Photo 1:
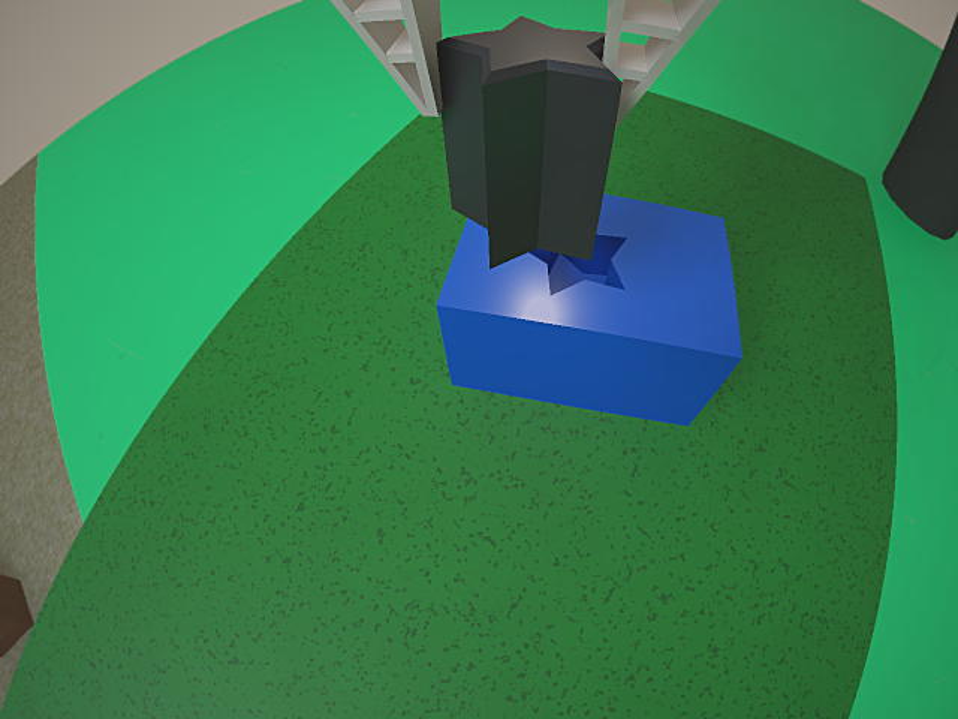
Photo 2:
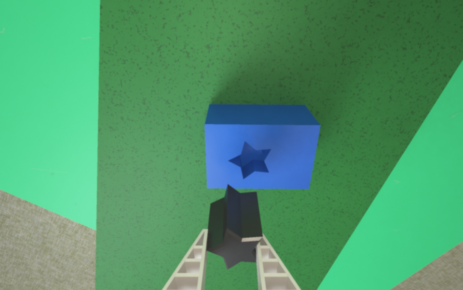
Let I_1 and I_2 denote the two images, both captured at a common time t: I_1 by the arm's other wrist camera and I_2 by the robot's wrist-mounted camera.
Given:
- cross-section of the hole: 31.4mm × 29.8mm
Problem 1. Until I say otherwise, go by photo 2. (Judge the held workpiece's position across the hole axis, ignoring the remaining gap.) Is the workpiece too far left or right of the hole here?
left
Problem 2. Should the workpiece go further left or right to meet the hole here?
right
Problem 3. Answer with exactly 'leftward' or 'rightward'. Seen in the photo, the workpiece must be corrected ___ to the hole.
rightward
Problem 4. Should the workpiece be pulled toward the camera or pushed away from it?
pulled
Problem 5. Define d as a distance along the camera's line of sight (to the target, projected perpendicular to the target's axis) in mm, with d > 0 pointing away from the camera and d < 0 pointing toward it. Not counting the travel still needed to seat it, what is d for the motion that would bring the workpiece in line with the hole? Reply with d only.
-16
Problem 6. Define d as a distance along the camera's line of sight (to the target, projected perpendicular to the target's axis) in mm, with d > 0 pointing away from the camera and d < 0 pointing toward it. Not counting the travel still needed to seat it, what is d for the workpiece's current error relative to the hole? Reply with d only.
16
